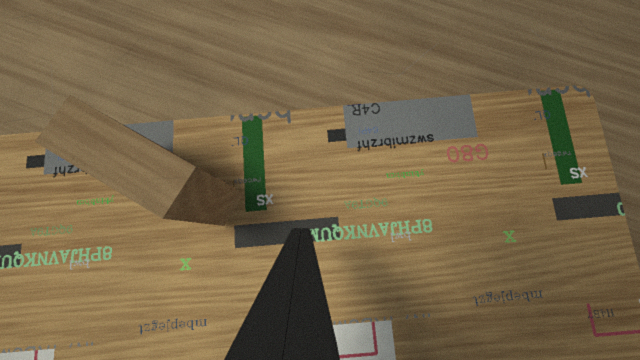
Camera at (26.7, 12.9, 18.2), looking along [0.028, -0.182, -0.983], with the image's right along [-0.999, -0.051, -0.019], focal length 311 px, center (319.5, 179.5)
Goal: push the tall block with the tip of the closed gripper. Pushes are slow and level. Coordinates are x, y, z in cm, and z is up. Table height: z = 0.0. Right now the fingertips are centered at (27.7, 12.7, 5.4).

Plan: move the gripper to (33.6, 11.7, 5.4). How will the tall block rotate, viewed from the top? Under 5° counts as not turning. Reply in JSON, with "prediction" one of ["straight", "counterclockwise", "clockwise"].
{"prediction": "clockwise"}

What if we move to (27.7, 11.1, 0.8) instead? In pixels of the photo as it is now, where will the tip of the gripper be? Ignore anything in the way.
(309, 204)

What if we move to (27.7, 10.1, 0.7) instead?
(310, 187)

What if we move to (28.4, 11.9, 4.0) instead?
(288, 213)
